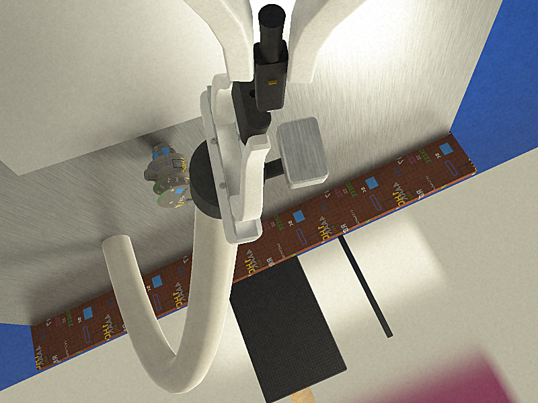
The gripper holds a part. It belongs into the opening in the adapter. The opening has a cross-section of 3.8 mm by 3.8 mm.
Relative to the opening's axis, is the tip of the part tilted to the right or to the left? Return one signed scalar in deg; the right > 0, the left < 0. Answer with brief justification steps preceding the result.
Tip at (269, 107)
50 mm back along its center line: (271, 18)
If it were straight, that would be at (307, 14)
The difference has a component of 32.7 px to the left
At about 4.54 px/mm, that's 32.7 / 4.54 = 7.2 mm
Its back end leans asin(7.2 / 50) = 8° that way, so its tip points to the right
So: 8
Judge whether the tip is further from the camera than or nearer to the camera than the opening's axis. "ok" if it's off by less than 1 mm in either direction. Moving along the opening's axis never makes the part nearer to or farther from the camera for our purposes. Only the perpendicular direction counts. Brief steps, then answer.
Tip at (269, 107), opening at (253, 93)
Gap along the axis ≈ 48.9 mm
Pushed straight in, it lands at (250, 152)
Its miss has a component of 56.2 px nearer to the camera
Scale that way ≈ 2.03 px/mm
Offset = 56.2 / 2.03 = 27.7 mm
So: Nearer
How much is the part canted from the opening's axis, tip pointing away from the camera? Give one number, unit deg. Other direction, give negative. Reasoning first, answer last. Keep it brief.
If it were straight, the part would be seen about 26° from end-on
It's seen about 22° from end-on
Its back end leans 26 - 22 = 4° nearer to the camera, so its tip points further from the camera
So: 4
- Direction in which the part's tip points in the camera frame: [0.00, 0.17, 0.99]
